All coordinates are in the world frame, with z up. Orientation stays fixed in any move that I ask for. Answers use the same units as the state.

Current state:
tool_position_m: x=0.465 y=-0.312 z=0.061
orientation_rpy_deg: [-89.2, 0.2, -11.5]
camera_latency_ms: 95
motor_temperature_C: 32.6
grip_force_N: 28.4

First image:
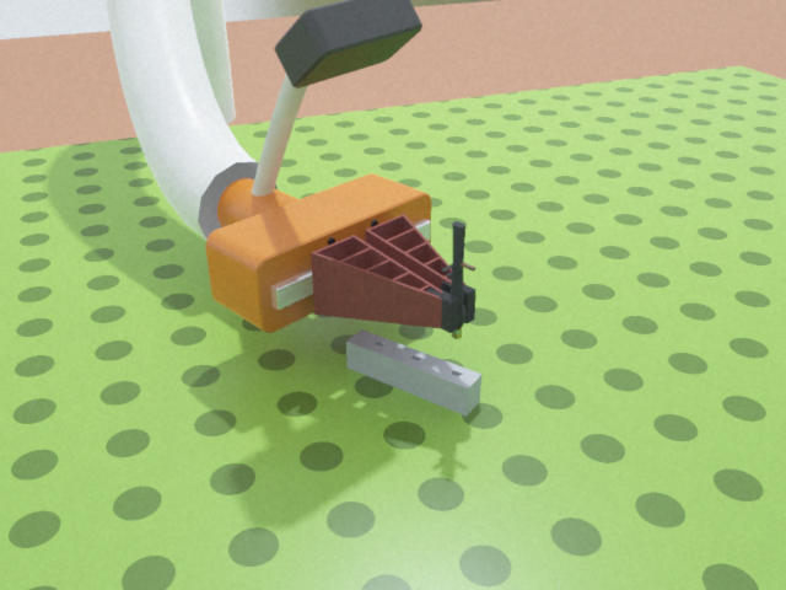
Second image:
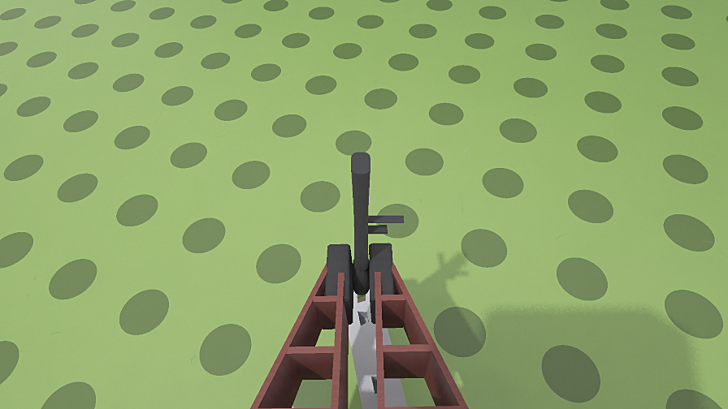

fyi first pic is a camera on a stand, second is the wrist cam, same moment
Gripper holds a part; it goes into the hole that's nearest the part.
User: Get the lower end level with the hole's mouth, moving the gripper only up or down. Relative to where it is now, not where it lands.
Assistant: x=0.000 y=0.000 z=-0.023
